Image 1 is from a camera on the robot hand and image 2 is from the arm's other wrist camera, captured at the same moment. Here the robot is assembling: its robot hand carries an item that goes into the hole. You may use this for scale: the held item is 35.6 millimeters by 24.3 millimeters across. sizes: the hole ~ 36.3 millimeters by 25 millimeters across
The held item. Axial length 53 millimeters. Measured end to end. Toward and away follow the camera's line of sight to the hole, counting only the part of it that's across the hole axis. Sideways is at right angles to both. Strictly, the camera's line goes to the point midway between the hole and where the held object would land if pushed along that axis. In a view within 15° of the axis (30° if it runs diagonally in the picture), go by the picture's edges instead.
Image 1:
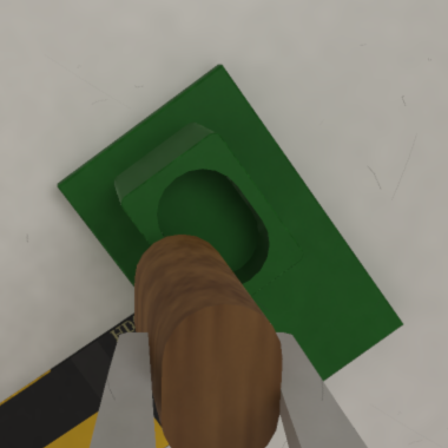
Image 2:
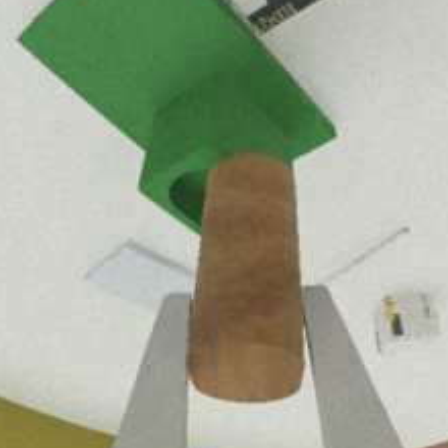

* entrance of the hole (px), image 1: (213, 229)
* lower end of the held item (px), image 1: (179, 299)
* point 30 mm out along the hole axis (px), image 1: (235, 256)
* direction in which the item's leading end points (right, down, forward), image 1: [-0.08, -0.20, 0.98]
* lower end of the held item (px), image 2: (251, 200)
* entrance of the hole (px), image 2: (219, 205)
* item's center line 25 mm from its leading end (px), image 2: (249, 273)
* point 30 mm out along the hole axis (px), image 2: (214, 285)
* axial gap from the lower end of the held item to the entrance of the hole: 11.7 mm
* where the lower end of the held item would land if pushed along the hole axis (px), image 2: (251, 170)
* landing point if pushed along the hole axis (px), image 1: (174, 286)

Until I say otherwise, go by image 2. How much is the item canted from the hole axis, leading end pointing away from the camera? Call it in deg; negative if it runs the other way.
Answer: 2

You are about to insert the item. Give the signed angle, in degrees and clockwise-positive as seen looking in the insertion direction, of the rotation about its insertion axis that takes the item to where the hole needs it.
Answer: -36°

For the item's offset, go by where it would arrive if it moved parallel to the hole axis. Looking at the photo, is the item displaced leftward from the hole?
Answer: No

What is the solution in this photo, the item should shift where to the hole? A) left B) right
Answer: A

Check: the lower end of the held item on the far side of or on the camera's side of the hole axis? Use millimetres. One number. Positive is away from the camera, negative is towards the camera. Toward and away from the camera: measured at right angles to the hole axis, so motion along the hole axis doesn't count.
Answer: -16.9

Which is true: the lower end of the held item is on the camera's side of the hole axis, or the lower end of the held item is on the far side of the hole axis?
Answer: camera's side

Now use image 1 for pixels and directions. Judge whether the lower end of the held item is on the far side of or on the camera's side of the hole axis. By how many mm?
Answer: 8.2 mm to the far side
